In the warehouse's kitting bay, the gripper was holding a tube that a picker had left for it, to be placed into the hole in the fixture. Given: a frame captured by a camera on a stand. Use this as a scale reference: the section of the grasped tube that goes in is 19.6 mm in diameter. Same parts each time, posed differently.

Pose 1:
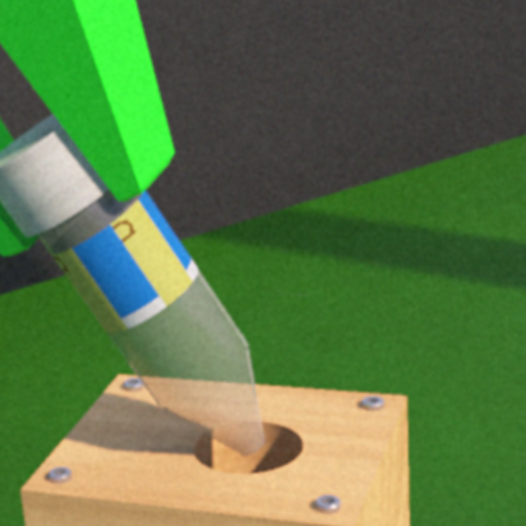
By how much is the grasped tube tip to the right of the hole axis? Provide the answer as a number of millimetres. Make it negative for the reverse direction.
+0.9
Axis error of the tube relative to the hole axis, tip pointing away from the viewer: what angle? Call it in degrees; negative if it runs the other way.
-2
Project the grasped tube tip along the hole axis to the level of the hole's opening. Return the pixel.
[253, 453]

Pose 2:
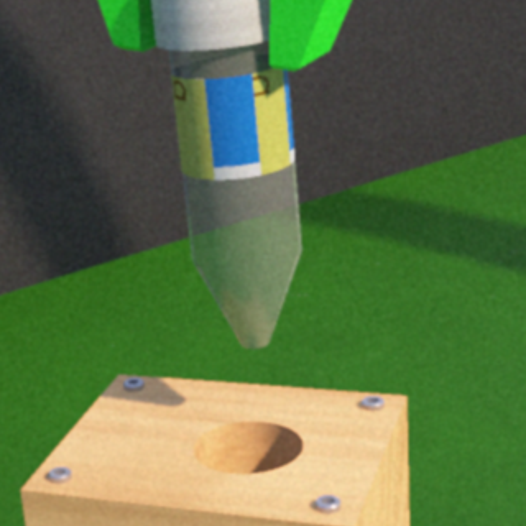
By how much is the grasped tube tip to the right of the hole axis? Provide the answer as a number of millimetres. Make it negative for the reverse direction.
+2.6
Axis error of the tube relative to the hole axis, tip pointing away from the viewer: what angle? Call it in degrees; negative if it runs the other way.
-1
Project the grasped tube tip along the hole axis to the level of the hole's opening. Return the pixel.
[261, 432]

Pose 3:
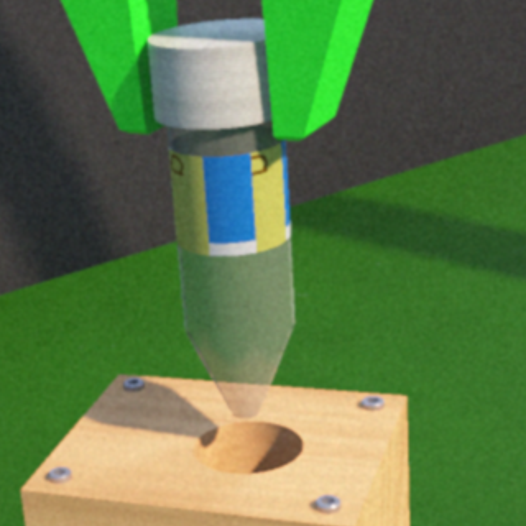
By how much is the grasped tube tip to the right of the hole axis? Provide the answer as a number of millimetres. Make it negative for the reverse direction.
0.0
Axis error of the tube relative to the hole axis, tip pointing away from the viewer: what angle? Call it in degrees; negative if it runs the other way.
0
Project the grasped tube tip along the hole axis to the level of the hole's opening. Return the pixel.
[248, 446]

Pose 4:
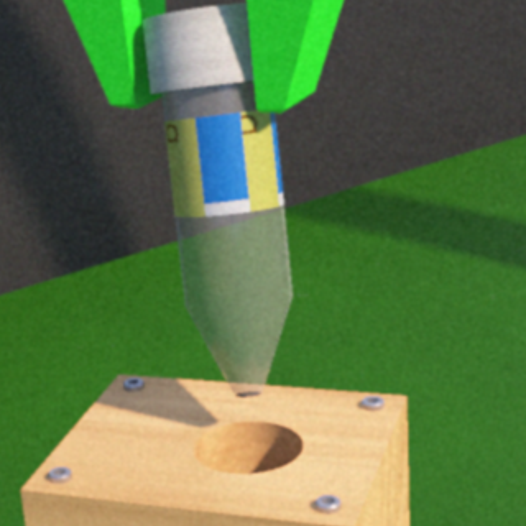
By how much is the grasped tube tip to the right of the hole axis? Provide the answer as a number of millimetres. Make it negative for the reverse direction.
+0.8
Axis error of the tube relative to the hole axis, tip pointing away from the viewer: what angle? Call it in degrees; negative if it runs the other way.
-14
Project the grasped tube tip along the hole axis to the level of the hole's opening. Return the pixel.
[251, 439]

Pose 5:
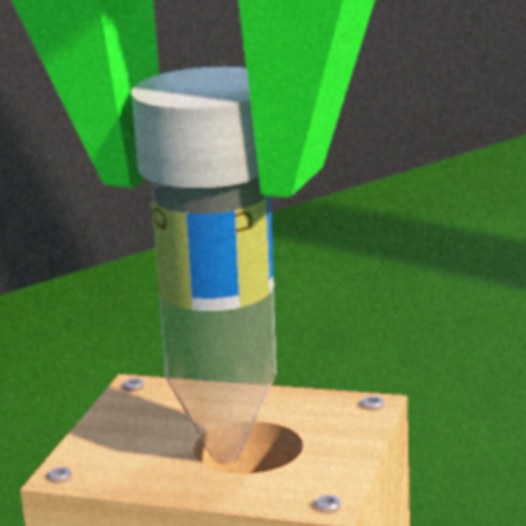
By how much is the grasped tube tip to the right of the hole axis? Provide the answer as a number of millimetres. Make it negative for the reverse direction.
-4.3
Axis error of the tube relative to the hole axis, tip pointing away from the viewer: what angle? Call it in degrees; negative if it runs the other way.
+3
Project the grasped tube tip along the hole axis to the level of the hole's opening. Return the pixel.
[225, 458]

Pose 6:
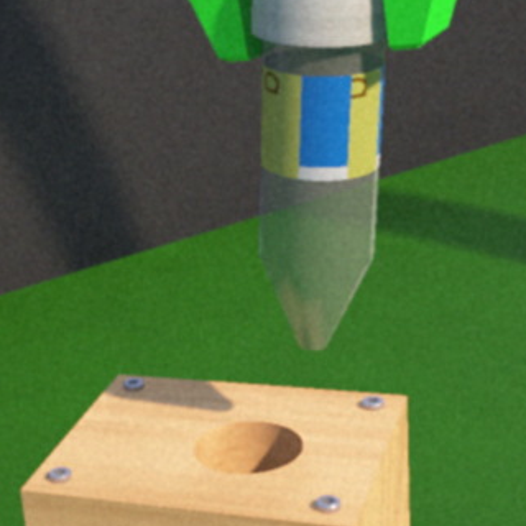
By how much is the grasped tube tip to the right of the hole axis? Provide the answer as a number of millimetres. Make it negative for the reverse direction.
+12.8
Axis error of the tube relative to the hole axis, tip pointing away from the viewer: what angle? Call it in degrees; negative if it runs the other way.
+2
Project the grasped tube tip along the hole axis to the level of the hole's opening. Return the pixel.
[317, 439]

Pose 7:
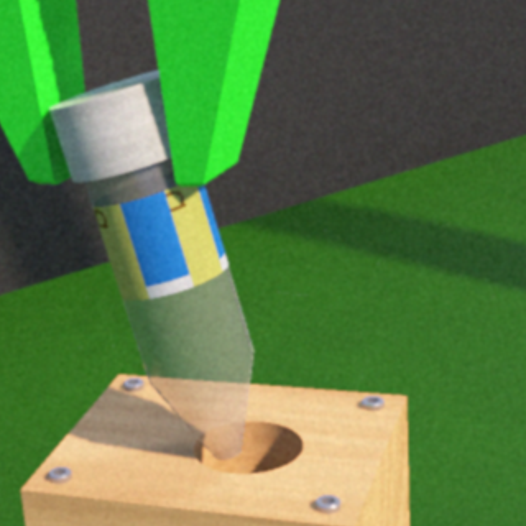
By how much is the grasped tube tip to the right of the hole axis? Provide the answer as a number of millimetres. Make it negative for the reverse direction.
-3.7
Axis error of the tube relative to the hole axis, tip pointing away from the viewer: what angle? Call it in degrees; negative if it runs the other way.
-7
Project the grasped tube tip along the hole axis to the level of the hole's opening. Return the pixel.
[228, 458]

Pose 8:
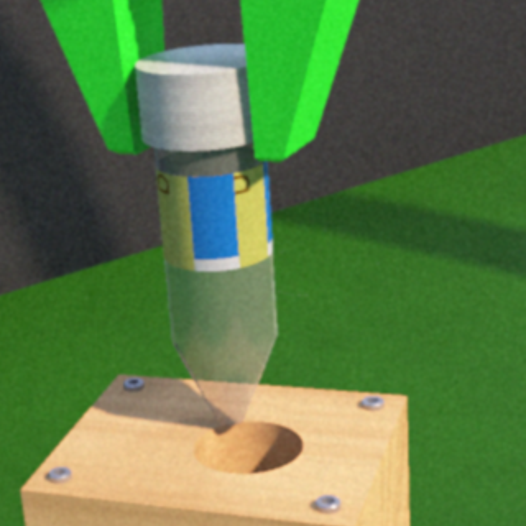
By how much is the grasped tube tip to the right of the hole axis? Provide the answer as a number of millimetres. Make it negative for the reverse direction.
-2.9
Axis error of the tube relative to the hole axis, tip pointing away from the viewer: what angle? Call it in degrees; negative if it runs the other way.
0
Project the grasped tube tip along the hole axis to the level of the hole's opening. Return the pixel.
[231, 427]
